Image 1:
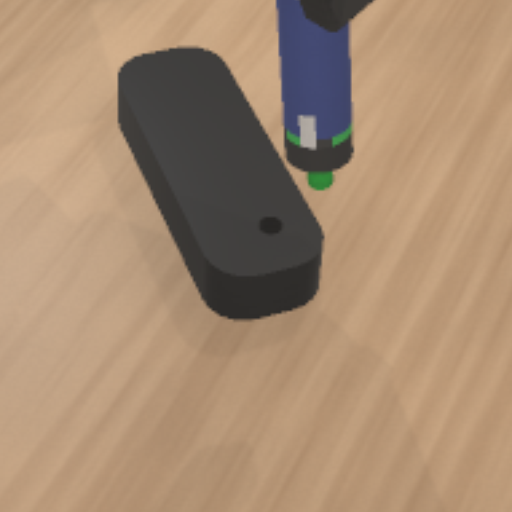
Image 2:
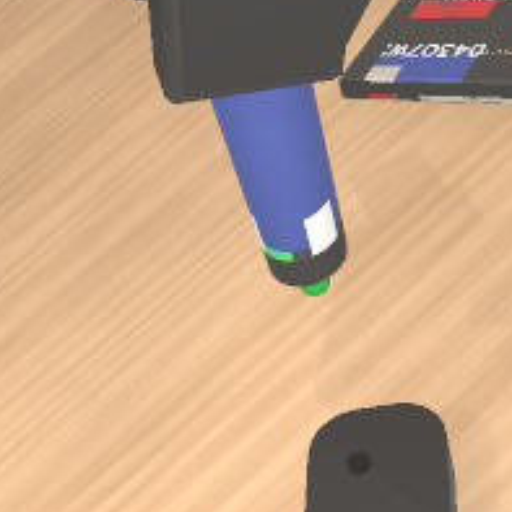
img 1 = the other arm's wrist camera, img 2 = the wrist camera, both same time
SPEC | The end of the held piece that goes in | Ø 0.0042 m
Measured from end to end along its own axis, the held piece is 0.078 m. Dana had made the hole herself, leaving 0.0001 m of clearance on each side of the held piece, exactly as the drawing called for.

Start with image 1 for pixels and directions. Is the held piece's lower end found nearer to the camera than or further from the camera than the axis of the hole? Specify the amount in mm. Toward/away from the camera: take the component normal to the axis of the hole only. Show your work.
Image 1: tip at (320, 182), hole at (270, 225)
Image 2: tip at (316, 285), hole at (358, 463)
Let g be the gap along the axis, d the offset away from image 1's camera, and s the offset to the right in image 1
s ≈ 7.8 mm
In image 1 it looks 7.4 mm out along the axis: 0.72 g + 0.69 d - 0.01 s = 7.4
In image 2 it looks 25.8 mm out along the axis: 0.6 g - 0.58 d + 0.54 s = 25.8
Solving: g = 23.1 mm, d = -13.3 mm
So: 13.3 mm nearer
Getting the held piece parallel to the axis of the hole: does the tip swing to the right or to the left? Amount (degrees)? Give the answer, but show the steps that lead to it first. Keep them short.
Tip at (320, 182)
20 mm back along its center line: (316, 81)
If it were straight, that would be at (329, 87)
The difference has a component of 14.1 px to the left
At about 6.41 px/mm, that's 14.1 / 6.41 = 2.2 mm
Its rear end leans asin(2.2 / 20) = 6° that way, so its tip points to the right
So: 6° left
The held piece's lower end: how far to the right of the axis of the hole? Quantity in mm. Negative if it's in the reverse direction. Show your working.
Tip at (320, 182), hole at (270, 225)
Gap along the axis ≈ 23.0 mm
Pushed straight in, it lands at (310, 283)
Its miss has a component of 44.8 px to the right
Scale that way ≈ 5.76 px/mm
Offset = 44.8 / 5.76 = 7.8 mm
So: 7.8
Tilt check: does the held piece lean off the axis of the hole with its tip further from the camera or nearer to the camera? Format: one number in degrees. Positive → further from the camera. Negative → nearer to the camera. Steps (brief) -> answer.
If it were straight, the held piece would be seen about 48° from end-on
It's seen about 52° from end-on
Its rear end leans 52 - 48 = 4° further from the camera, so its tip points nearer to the camera
So: -4
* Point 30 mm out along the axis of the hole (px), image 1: (280, 94)
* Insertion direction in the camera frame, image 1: [-0.09, 0.81, 0.58]
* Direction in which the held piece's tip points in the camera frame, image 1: [0.02, 0.85, 0.53]
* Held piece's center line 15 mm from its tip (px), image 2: (293, 205)
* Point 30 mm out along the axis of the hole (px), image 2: (307, 328)
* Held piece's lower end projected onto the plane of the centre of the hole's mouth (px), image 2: (351, 388)
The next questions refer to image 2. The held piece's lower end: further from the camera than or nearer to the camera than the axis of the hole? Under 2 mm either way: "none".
Further
